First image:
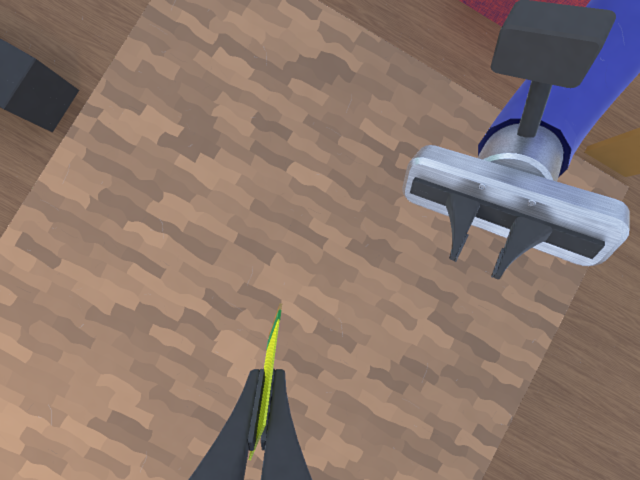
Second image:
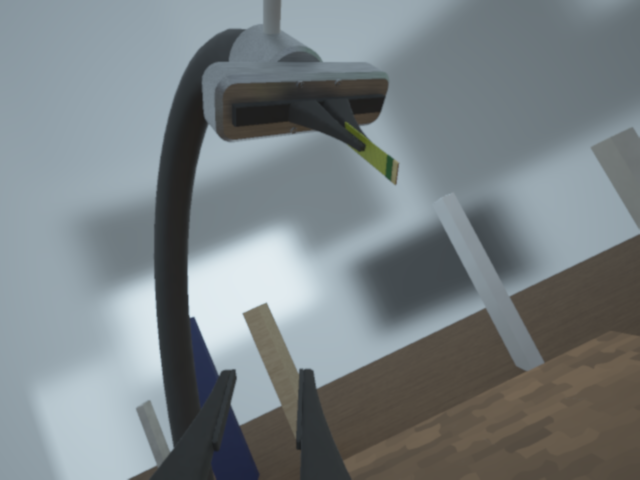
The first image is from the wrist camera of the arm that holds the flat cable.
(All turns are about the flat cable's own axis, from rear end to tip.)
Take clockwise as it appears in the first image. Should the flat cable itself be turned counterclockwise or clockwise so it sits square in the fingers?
counterclockwise
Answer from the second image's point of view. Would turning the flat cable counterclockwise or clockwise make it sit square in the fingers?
clockwise
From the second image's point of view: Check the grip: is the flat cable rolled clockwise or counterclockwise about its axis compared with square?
counterclockwise
